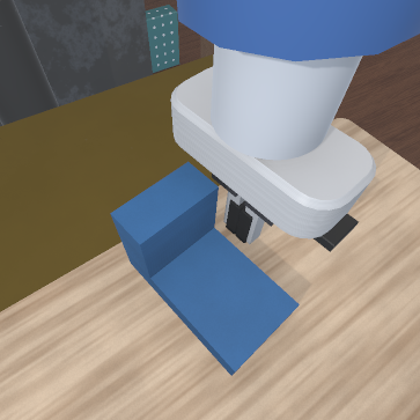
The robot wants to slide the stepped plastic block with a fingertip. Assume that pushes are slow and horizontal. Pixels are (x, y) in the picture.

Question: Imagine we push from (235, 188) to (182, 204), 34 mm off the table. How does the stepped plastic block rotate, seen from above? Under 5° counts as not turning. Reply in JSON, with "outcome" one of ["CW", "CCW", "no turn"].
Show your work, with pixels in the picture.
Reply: In the picture, it goes mostly left.
The center of mass is at (194, 260). Projected to the push's height, it's at (194, 249).
The push's line passes above the center of mass.
Pushing left, above the center of mass, turns it counterclockwise.
Answer: {"outcome": "CCW"}
